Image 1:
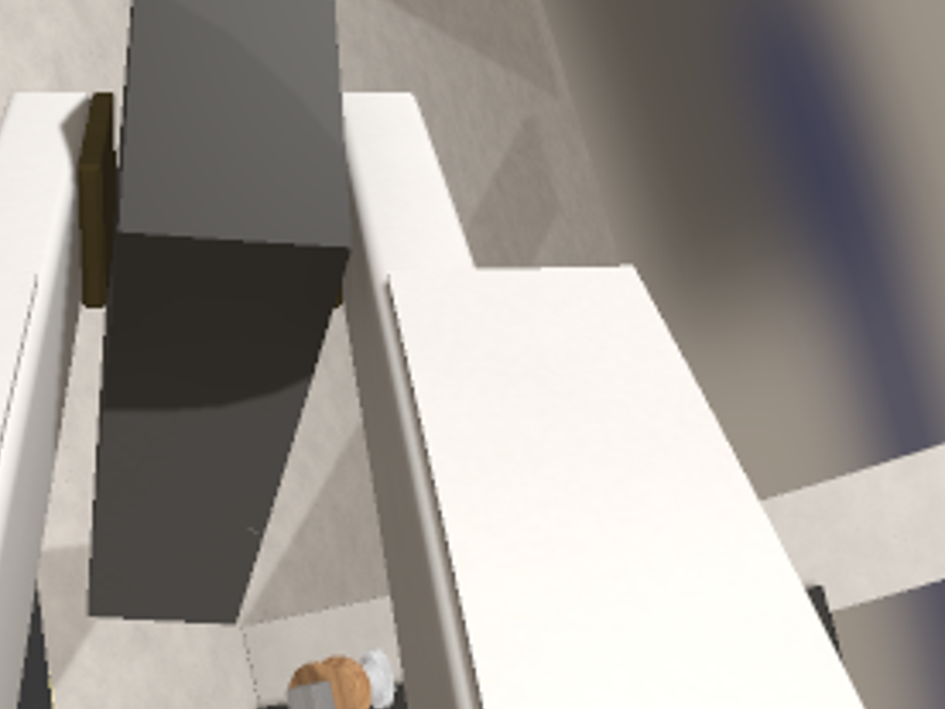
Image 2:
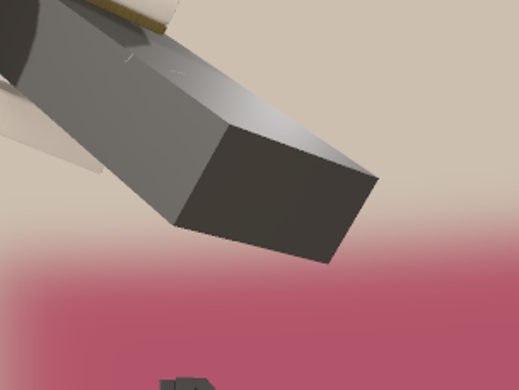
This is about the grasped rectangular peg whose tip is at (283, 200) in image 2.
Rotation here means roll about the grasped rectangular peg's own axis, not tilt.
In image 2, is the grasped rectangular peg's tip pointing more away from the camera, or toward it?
toward
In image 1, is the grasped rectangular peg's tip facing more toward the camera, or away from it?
away
